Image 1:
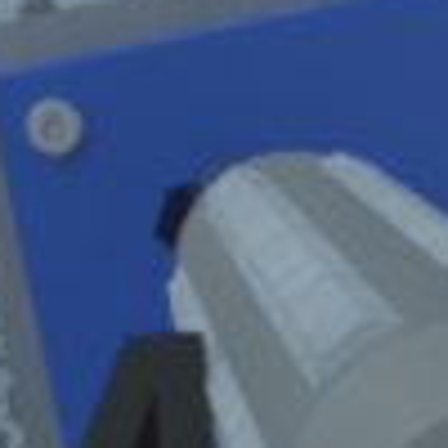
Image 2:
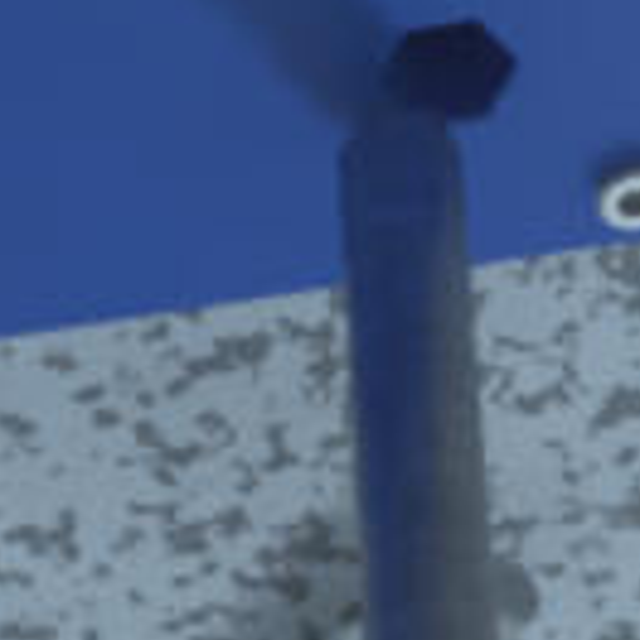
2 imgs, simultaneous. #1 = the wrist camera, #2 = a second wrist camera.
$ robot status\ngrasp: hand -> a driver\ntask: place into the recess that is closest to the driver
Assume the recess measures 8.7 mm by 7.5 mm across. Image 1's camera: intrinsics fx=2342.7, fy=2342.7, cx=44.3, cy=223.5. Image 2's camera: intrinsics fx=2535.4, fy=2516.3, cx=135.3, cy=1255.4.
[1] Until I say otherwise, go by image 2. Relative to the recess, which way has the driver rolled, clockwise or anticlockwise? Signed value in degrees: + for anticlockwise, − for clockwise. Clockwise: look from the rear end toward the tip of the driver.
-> -12
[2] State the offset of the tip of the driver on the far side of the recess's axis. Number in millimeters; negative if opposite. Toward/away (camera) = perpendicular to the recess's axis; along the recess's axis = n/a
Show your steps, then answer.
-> Tip at (398, 146), recess at (446, 75)
Gap along the axis ≈ 2.5 mm
Pushed straight in, it lands at (396, 116)
Its miss has a component of 33.2 px further from the camera
Scale that way ≈ 12.39 px/mm
Offset = 33.2 / 12.39 = 2.7 mm
Final answer: 2.7
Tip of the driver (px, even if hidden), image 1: (234, 192)
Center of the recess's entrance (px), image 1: (201, 224)
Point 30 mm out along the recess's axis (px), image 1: (227, 270)
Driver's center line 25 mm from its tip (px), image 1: (260, 227)
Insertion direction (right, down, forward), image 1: [0.00, -0.12, 0.99]
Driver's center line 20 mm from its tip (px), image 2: (414, 398)
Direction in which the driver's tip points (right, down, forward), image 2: [-0.01, -0.93, 0.37]
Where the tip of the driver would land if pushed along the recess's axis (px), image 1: (231, 189)
